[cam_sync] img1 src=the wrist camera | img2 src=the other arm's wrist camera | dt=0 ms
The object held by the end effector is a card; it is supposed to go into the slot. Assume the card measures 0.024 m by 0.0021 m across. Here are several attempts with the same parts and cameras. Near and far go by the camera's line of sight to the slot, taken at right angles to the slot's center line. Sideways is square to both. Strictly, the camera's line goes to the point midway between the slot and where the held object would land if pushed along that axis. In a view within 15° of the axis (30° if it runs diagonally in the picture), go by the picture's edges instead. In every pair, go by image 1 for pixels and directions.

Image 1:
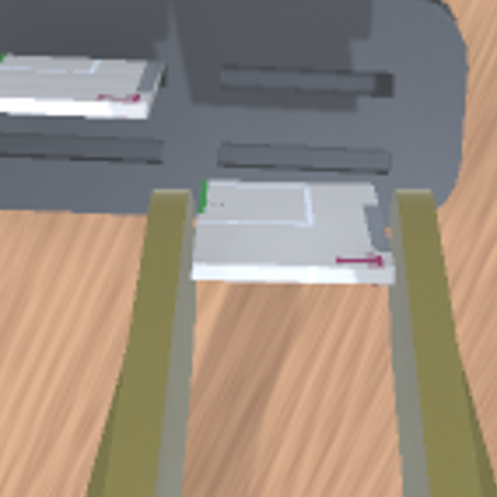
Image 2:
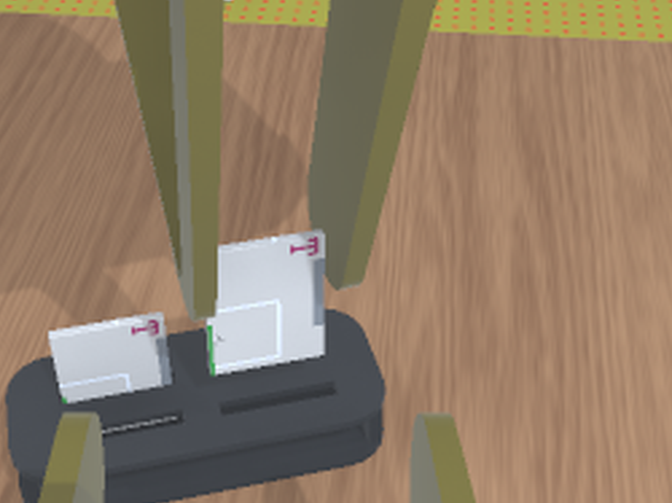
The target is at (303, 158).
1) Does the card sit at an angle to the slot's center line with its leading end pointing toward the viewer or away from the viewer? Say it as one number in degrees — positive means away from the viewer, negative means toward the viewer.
2
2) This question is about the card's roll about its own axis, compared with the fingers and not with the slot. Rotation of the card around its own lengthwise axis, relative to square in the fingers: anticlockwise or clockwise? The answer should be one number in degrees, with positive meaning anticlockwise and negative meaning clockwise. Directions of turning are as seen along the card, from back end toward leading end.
-2
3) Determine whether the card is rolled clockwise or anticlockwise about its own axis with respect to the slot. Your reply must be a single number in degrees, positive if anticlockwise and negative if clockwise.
1

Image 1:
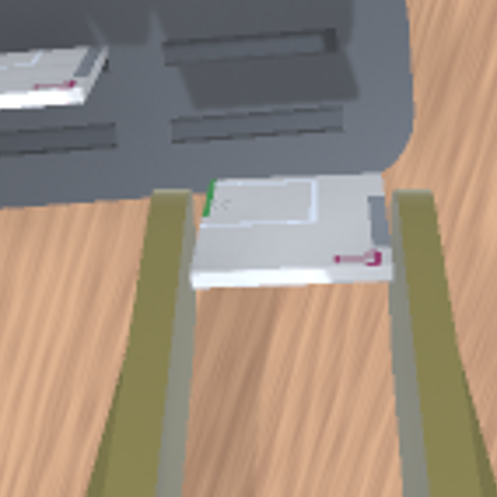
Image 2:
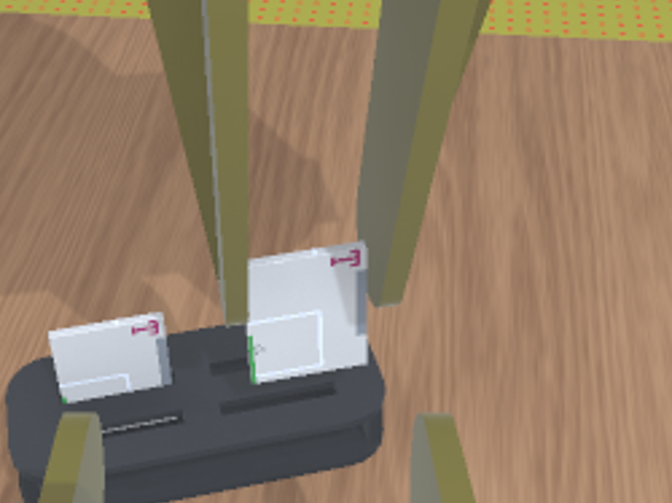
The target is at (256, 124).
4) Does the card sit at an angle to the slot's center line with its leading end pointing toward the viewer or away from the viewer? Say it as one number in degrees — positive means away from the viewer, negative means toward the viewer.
0
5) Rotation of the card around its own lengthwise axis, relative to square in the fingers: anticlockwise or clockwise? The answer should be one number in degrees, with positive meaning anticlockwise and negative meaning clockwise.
3
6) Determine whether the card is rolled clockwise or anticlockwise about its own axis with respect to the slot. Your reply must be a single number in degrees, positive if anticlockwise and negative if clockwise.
-2

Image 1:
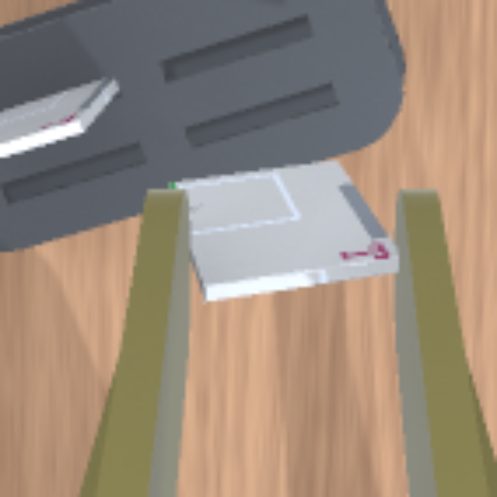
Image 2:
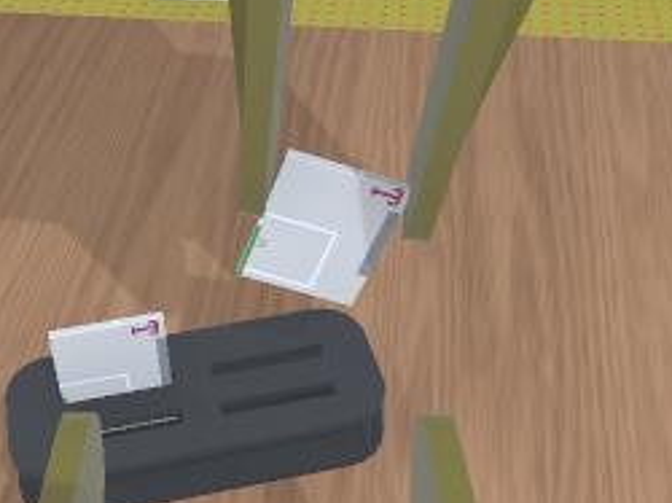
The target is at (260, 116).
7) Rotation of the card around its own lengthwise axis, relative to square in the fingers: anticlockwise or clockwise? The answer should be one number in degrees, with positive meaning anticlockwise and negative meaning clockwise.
3
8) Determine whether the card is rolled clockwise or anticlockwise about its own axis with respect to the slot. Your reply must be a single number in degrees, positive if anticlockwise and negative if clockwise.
-17

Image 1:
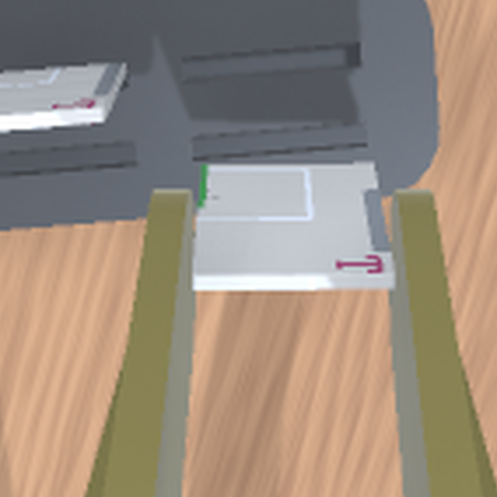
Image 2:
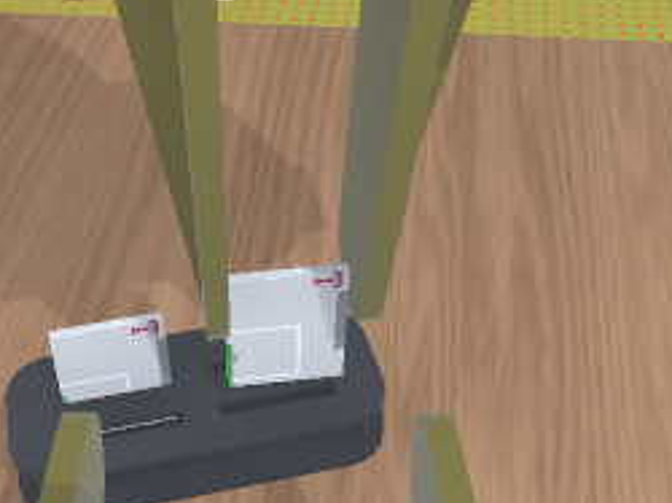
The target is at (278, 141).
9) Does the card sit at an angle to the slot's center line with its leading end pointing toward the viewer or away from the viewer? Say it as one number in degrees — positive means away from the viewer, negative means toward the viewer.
-5
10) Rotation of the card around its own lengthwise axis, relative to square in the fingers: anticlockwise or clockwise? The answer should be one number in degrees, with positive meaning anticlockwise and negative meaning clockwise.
0
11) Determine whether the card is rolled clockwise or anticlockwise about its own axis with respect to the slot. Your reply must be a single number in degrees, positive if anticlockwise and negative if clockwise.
-5
